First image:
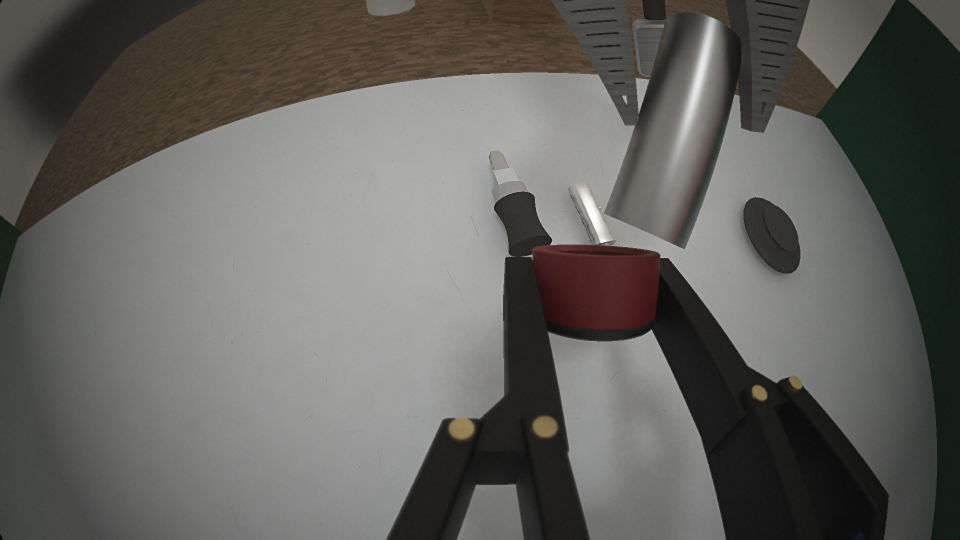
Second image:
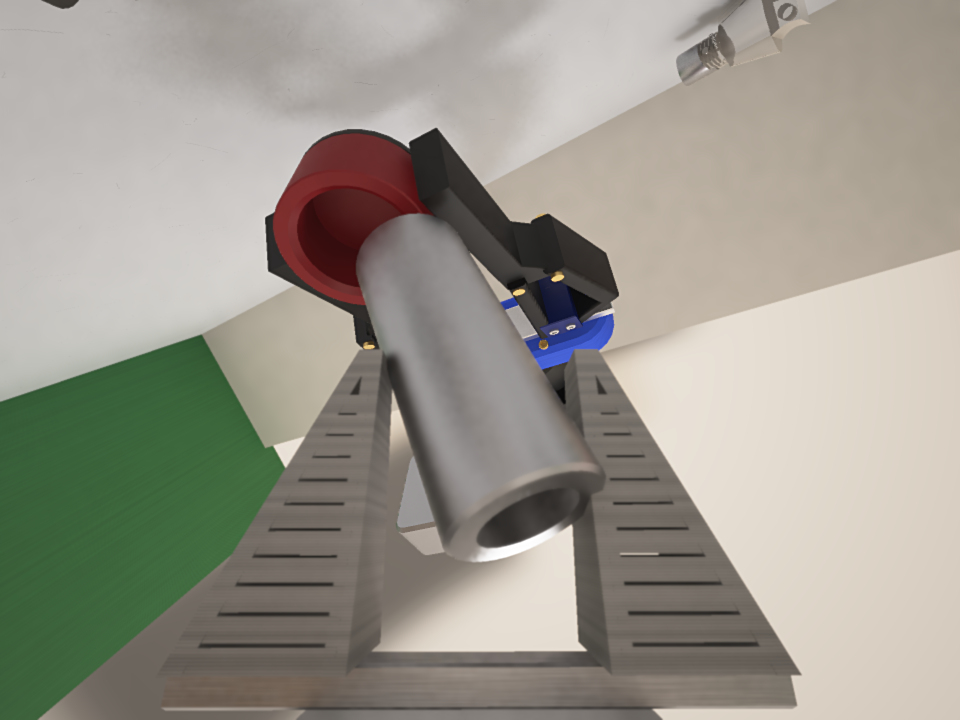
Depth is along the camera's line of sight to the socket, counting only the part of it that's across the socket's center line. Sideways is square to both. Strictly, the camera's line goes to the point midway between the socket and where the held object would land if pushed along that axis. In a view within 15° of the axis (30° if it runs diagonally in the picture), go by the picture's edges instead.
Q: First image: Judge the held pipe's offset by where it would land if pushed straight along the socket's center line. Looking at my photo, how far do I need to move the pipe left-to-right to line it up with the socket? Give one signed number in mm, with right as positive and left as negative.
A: -15.5 mm
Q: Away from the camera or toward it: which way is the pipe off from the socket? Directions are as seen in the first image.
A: toward
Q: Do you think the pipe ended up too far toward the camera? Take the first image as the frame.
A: Yes
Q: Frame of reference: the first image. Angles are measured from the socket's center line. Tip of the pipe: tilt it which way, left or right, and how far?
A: 20° to the right
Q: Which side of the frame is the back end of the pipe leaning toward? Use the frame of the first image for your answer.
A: Right
